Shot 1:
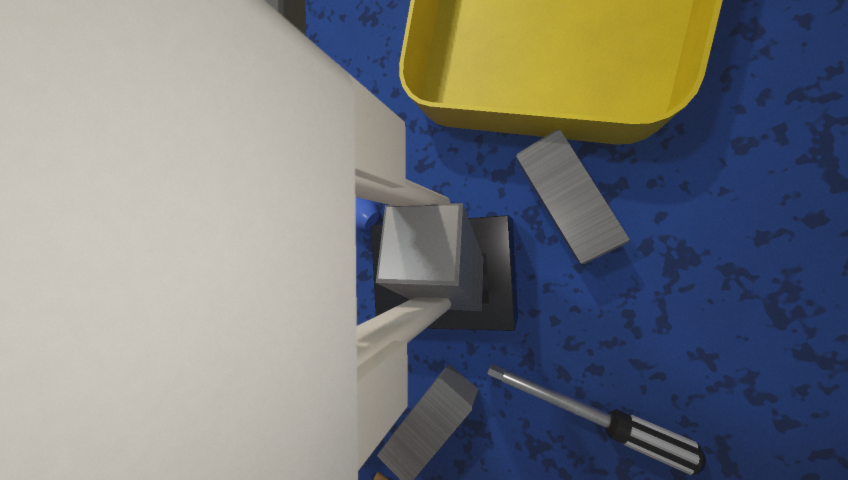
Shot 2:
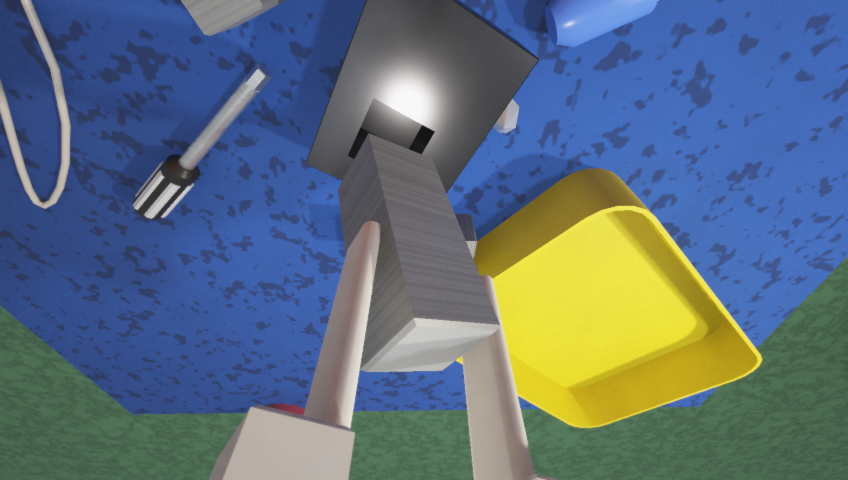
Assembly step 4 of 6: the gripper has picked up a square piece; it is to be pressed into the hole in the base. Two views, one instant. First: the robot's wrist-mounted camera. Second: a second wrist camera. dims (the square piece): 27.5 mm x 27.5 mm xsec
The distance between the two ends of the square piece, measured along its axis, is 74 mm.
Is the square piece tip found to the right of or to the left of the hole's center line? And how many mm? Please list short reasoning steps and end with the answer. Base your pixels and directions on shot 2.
Tip at [384, 172], hole at [390, 144]
Gap along the axis ≈ 23.7 mm
Pushed straight in, it lands at [389, 146]
Its miss has a component of 0.8 px to the left
Scale that way ≈ 2.27 px/mm
Offset = 0.8 / 2.27 = 0.4 mm
Answer: Left, 0.4 mm
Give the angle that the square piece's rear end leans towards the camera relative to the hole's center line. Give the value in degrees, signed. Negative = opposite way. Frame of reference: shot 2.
-9
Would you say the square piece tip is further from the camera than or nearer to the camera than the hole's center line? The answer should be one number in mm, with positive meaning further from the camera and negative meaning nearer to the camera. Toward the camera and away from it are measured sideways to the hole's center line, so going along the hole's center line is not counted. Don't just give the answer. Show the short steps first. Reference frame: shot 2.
Shot 2: tip at [384, 172], hole at [390, 144]
Shot 1: tip at [456, 283], hole at [462, 278]
Let g be the gap along the axis, d the offset away from shot 2's camera, and s the offset to the right in shot 2
s ≈ -0.3 mm
In shot 2 it looks 11.0 mm out along the axis: 0.4 g + 0.91 d = 11.0
In shot 1 it looks 4.2 mm out along the axis: 0.23 g - 0.95 d - 0.2 s = 4.2
Solving: g = 24.1 mm, d = 1.5 mm
Answer: 1.5
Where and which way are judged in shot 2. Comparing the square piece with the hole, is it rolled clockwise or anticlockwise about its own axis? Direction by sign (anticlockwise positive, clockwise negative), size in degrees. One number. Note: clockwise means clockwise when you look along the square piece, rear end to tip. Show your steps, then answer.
Across its tip, its midline runs from [354, 161] to [410, 181]
Matched to the hole, that would run from [354, 163] to [411, 180]
So it's rolled about 3° clockwise
Answer: -3
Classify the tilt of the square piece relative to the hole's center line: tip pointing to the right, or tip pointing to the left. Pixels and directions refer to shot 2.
Left
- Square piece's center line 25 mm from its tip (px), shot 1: [447, 273]
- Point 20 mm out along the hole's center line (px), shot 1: [455, 282]
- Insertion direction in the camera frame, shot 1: [0.31, -0.01, 0.95]
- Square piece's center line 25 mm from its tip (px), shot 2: [396, 217]
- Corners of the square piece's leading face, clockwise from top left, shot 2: [369, 135], [427, 158], [396, 202], [341, 186]
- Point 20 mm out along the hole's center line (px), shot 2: [386, 164]
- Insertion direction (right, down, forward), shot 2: [0.00, -0.63, 0.78]
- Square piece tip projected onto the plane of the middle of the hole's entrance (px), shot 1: [465, 278]
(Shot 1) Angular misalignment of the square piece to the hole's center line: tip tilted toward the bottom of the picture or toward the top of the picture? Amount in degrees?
Down, 18°
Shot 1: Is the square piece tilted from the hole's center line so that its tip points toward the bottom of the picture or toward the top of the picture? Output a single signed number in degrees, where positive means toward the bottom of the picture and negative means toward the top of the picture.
18
